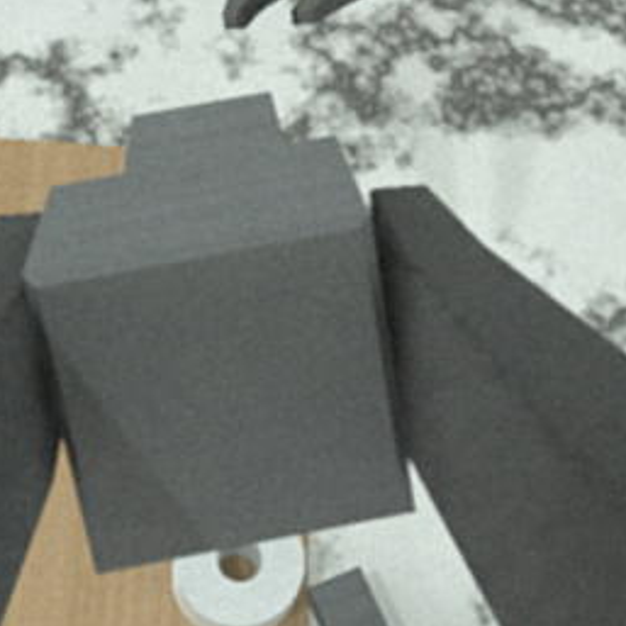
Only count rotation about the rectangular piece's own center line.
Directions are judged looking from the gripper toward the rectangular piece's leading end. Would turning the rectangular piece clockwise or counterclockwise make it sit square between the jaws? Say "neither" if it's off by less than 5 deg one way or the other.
Clockwise

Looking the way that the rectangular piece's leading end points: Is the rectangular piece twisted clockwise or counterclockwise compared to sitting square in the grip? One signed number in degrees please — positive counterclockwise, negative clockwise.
7
